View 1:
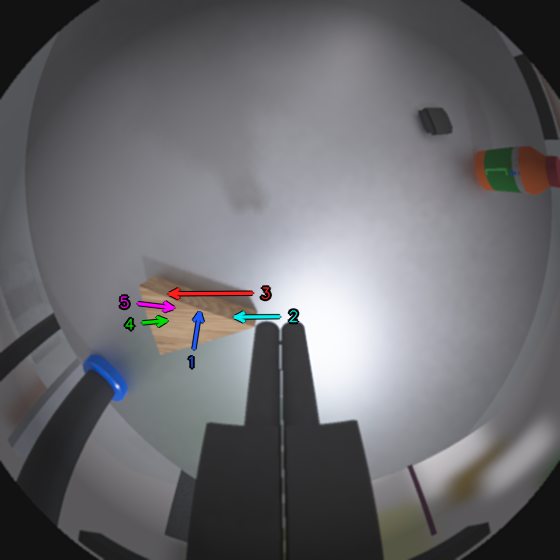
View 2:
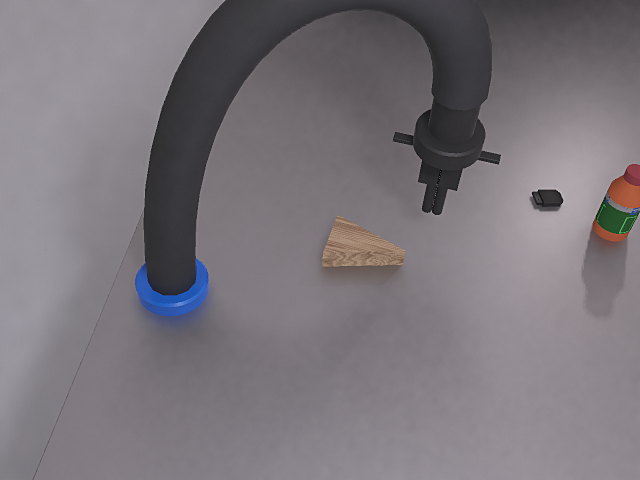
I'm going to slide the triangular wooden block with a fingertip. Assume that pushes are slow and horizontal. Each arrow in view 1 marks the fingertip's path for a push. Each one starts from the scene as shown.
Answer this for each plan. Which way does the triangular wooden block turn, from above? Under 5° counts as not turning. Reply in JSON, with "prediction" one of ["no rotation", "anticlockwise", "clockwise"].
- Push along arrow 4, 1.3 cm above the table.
{"prediction": "no rotation"}
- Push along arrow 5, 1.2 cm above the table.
{"prediction": "clockwise"}
